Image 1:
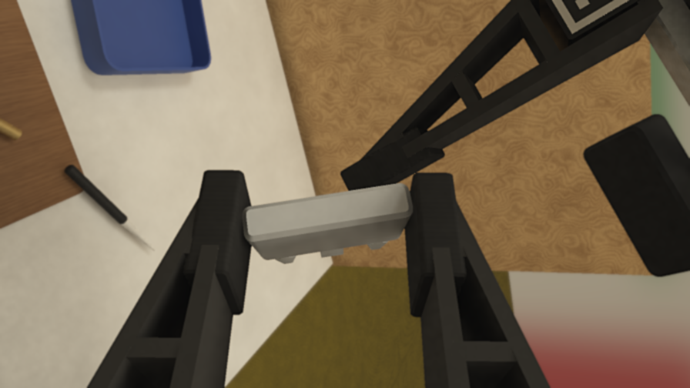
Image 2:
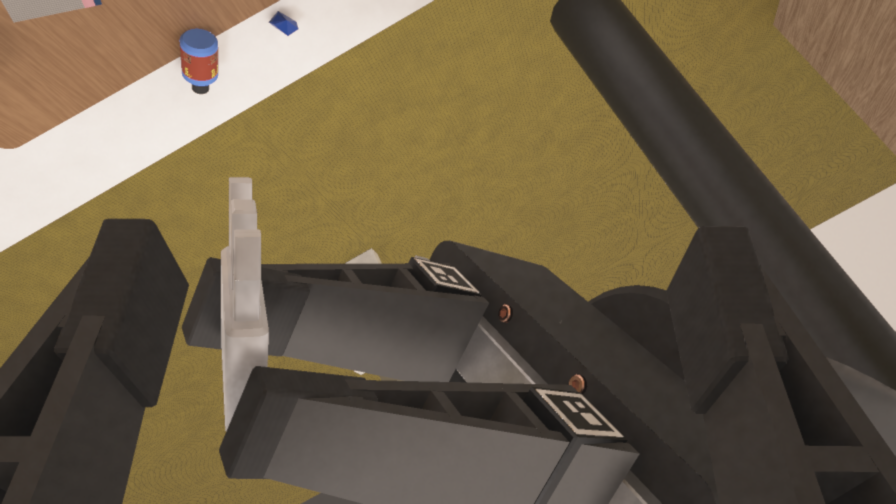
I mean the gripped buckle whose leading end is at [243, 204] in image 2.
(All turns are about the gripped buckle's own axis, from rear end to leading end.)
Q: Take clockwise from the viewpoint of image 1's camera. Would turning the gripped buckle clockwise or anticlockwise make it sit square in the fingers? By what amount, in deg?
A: Clockwise, 10°
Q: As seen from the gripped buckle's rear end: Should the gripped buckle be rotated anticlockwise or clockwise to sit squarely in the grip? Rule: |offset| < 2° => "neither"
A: Clockwise
